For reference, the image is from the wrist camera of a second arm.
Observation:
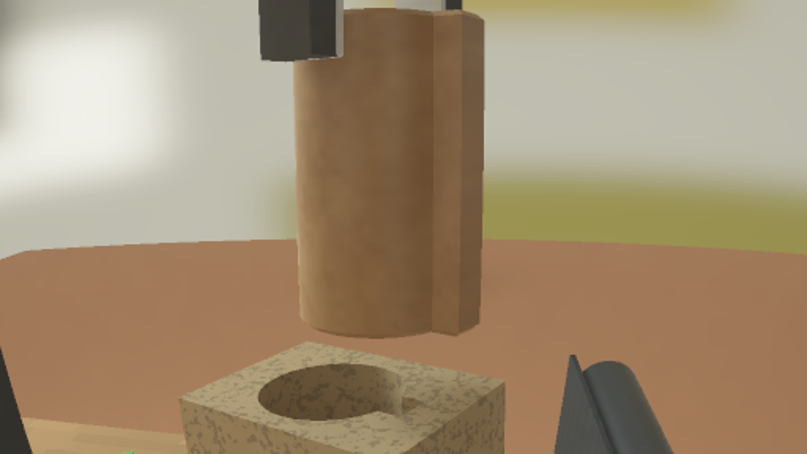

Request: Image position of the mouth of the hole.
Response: (331, 389)
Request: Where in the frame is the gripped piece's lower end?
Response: (378, 316)
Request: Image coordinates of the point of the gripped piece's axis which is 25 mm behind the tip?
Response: (377, 208)
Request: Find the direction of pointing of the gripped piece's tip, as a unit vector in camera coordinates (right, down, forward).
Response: [0.00, 0.94, 0.35]
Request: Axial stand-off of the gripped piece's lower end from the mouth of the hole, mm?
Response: 18.6 mm
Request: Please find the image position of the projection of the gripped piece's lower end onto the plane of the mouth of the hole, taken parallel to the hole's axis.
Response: (382, 392)
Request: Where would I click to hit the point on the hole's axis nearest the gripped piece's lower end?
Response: (325, 315)
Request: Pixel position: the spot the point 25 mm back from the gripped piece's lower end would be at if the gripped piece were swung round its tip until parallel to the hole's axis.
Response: (373, 208)
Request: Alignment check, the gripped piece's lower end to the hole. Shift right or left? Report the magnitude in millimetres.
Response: 12.3 mm left
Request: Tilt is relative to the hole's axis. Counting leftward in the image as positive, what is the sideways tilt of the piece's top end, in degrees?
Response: -2°
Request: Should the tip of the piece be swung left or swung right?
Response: It should be swung right.
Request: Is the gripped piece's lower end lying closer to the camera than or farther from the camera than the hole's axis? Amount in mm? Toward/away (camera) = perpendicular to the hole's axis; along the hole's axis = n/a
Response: 3.9 mm closer
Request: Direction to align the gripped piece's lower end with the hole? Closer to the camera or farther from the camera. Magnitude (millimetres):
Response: 3.9 mm farther
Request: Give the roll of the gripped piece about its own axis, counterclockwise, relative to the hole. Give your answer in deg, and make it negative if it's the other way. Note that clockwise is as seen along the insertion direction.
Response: 0
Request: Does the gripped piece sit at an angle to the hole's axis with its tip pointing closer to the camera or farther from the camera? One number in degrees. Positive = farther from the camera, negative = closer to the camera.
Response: -1
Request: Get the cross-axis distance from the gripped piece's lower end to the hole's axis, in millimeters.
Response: 12.9
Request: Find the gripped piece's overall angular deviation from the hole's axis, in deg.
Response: 2
